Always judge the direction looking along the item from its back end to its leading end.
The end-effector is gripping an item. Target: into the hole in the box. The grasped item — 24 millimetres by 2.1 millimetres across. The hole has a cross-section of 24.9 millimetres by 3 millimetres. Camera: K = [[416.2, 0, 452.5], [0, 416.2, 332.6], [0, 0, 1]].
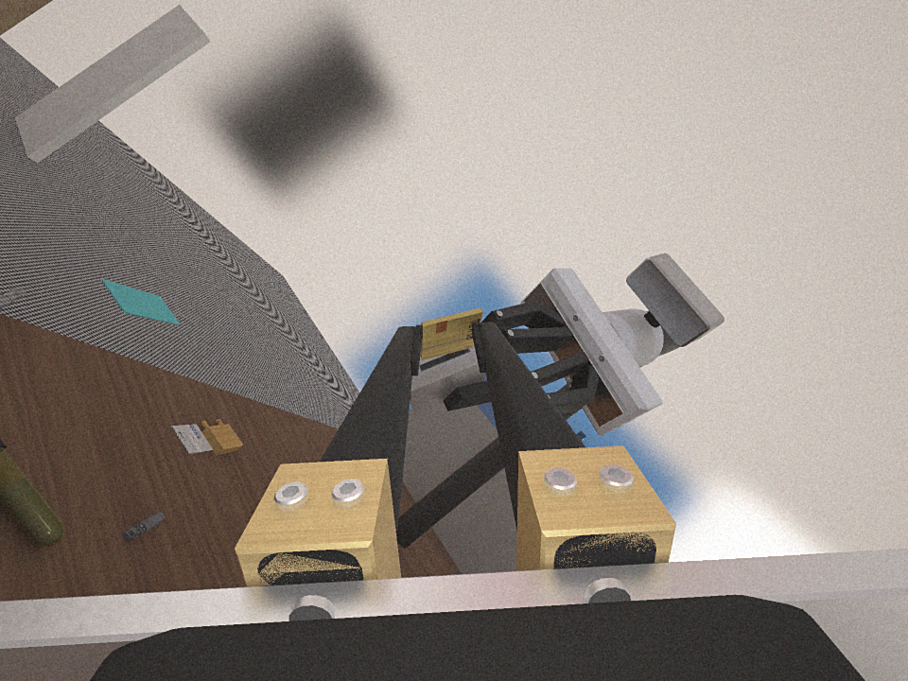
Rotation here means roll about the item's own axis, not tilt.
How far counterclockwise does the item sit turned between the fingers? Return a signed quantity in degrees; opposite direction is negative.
+15
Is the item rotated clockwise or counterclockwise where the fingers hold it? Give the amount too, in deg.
counterclockwise, 15 deg
